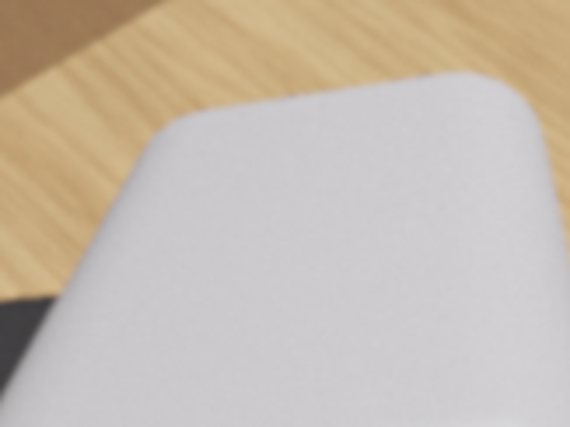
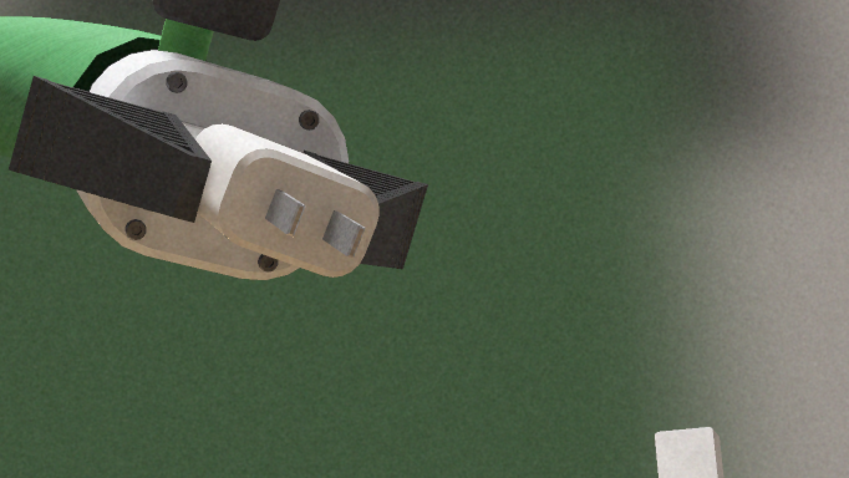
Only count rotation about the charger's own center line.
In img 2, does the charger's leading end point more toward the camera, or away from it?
Toward
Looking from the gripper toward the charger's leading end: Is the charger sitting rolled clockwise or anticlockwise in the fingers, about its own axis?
Anticlockwise
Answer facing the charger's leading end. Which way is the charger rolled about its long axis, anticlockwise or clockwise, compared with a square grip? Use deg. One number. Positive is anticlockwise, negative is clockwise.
-5
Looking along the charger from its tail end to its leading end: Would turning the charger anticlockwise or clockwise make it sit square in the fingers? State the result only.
Clockwise
